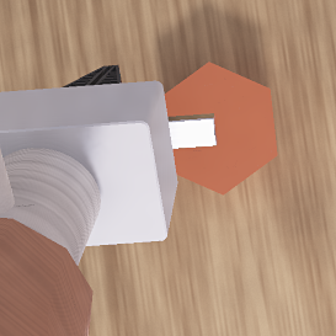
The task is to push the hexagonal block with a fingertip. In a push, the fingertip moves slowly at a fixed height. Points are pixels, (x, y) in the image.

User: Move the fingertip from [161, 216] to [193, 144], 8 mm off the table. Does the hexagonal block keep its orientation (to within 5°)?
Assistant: No
